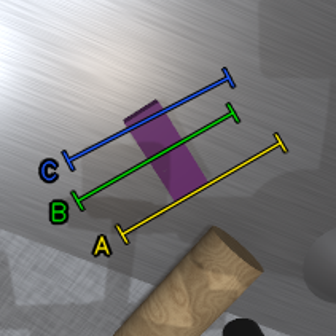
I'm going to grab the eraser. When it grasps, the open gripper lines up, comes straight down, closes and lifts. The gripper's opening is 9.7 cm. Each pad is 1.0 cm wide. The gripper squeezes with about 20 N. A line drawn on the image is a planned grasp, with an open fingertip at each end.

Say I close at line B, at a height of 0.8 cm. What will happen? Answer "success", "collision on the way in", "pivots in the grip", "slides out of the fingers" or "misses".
slides out of the fingers
